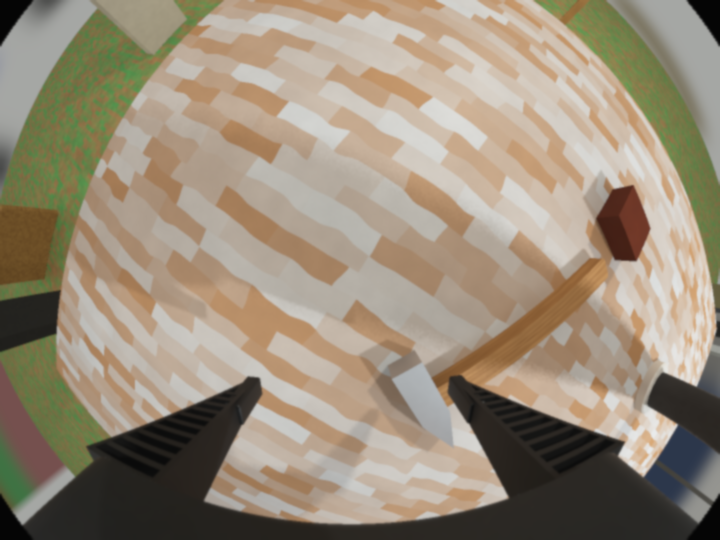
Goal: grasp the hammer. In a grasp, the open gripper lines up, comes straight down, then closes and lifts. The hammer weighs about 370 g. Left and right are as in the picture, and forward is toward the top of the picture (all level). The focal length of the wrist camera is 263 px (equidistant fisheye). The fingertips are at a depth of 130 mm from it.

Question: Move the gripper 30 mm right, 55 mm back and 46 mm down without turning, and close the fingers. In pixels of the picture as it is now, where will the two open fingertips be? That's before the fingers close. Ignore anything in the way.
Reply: (326, 419) and (455, 412)

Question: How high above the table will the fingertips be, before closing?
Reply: 16 mm

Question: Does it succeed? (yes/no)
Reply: yes

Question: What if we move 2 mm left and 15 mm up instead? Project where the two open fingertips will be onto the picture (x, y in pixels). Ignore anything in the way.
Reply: (249, 398) and (453, 398)

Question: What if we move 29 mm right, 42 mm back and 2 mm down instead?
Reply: (318, 443) and (479, 431)

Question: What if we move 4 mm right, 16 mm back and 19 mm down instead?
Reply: (280, 394) and (442, 392)

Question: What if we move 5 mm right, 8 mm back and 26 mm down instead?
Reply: (282, 378) and (440, 376)

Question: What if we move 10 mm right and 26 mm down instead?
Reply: (289, 367) and (449, 364)

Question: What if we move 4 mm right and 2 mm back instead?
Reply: (269, 390) and (454, 387)

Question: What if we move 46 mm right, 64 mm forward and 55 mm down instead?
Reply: (345, 264) and (484, 264)
